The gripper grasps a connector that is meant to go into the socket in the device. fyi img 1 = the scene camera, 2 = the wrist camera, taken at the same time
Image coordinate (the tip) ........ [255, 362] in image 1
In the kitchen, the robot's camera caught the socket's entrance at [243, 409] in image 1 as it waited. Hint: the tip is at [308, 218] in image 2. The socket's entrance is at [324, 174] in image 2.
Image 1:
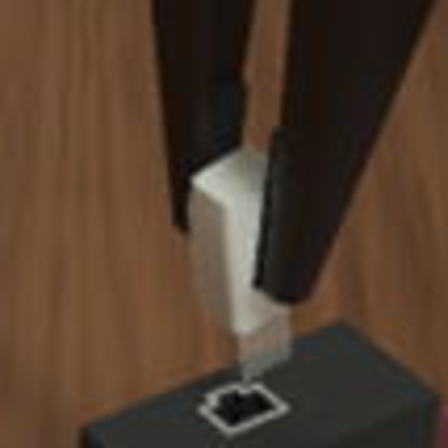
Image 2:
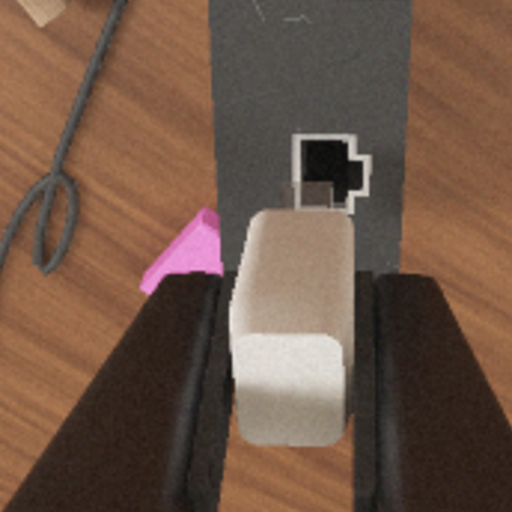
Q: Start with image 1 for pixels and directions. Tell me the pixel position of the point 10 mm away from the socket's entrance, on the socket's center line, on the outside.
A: [248, 364]
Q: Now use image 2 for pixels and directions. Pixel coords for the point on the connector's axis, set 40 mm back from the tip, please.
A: [291, 371]
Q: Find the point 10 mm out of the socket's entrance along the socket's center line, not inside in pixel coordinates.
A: [321, 212]
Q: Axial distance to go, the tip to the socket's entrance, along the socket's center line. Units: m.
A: 0.0118 m
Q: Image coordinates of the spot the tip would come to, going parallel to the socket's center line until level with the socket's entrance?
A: [312, 173]
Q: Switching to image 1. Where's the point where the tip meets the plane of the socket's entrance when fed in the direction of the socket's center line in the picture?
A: [249, 414]
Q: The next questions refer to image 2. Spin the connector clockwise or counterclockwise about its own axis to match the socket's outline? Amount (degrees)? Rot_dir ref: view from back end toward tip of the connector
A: clockwise, 2°
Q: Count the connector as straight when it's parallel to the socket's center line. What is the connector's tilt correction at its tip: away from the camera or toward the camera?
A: The tip needs 12° toward the camera.
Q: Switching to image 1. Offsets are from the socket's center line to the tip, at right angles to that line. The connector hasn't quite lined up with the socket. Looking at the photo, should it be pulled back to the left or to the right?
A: It should be pulled back to the left.
